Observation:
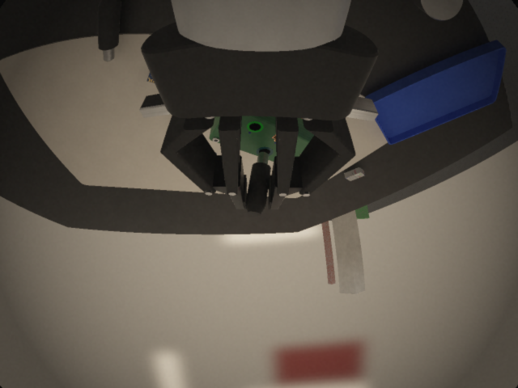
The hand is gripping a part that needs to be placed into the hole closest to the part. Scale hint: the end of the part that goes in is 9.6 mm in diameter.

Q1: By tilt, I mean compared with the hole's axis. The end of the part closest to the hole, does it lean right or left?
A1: It leans right.
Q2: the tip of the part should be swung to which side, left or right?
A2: left
